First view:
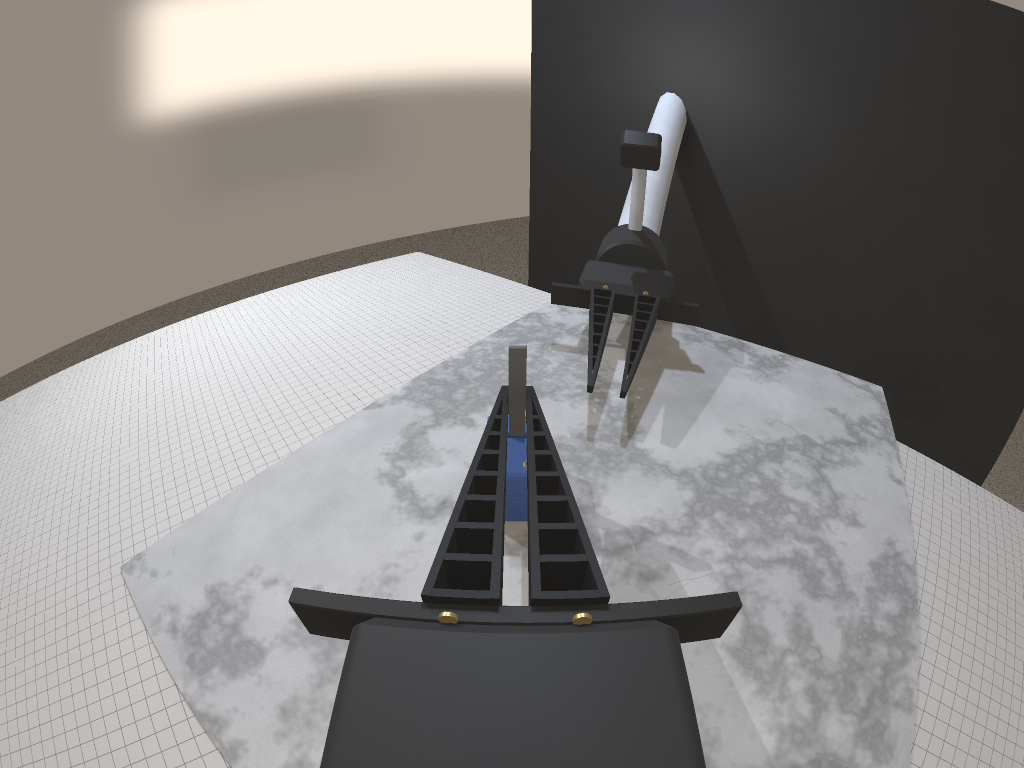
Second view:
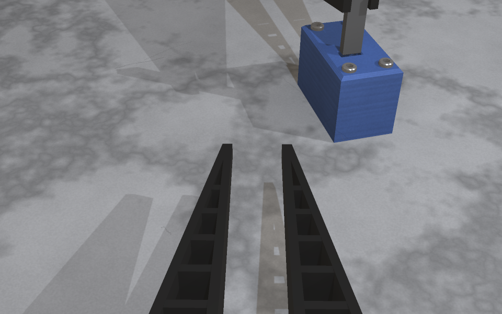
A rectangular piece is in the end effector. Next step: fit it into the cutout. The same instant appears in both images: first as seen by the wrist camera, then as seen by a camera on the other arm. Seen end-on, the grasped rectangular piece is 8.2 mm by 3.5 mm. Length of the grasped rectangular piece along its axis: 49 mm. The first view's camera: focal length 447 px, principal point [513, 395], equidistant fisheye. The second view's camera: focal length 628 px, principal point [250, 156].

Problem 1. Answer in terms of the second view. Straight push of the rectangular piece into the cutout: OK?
Yes. It's lined up and straight, so guide it straight in.
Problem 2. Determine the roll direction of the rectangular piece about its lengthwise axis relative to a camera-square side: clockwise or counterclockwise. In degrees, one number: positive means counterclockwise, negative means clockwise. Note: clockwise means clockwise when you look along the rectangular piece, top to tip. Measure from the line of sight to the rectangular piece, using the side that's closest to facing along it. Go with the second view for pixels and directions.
26
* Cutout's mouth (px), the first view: [517, 434]
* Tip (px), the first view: [517, 434]
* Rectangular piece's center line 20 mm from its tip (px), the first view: [517, 401]
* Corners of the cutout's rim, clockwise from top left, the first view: [507, 432], [526, 432], [526, 437], [507, 437]
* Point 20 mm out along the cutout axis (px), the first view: [517, 401]
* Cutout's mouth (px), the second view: [349, 52]
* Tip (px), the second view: [350, 52]
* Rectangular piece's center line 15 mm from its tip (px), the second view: [354, 19]
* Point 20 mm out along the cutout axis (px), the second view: [355, 8]
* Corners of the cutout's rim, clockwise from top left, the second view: [337, 51], [358, 48], [362, 54], [341, 56]
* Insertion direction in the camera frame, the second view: [-0.01, 0.78, 0.62]
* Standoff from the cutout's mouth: 0.2 mm
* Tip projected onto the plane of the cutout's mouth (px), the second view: [350, 53]
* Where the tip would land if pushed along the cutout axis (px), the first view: [517, 434]
